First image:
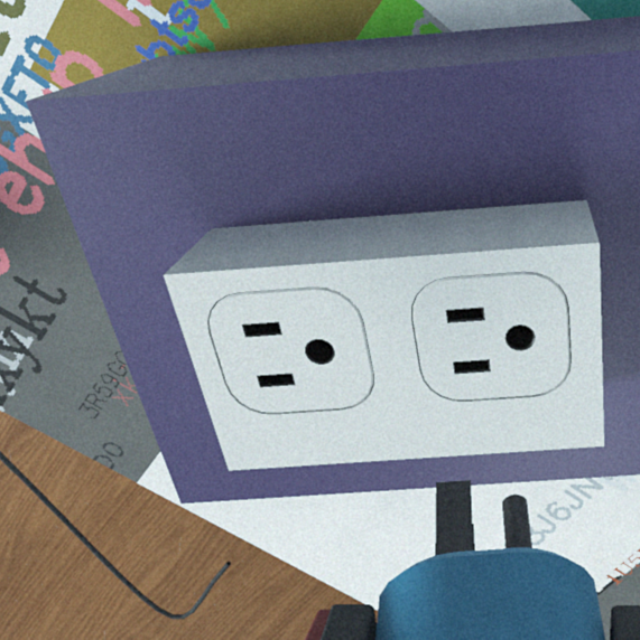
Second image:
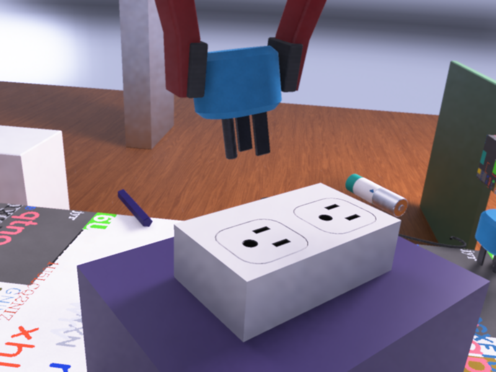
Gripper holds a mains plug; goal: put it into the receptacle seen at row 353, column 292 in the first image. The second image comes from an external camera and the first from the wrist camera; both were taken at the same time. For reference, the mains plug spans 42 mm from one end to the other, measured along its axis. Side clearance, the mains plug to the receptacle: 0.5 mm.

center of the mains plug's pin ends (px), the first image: x=483, y=502
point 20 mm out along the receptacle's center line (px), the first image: x=264, y=407
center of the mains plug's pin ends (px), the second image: x=243, y=155
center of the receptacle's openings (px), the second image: x=334, y=214
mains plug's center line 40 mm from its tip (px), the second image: x=233, y=54
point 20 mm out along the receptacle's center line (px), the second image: x=340, y=173
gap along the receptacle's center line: 30 mm
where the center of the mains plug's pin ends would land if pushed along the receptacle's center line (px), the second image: x=240, y=220
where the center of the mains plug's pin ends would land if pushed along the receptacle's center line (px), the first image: x=487, y=409

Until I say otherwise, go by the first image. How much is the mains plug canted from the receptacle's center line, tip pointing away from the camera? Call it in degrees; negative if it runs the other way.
-8

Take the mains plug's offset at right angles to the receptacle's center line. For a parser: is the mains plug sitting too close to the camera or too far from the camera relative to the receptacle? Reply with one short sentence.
It is too far from the camera.

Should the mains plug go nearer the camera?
Yes

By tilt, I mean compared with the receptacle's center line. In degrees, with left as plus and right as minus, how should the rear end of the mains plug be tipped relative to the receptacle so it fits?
+7°

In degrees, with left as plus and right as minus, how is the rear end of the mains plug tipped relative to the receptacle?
-7°

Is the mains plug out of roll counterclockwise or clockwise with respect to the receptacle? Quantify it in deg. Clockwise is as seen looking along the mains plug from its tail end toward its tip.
clockwise, 3 degrees

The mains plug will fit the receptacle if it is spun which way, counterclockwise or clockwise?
counterclockwise

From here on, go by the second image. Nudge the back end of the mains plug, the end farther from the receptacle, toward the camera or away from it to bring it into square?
Toward the camera

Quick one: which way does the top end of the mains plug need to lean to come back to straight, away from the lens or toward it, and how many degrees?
Toward the lens, 5°
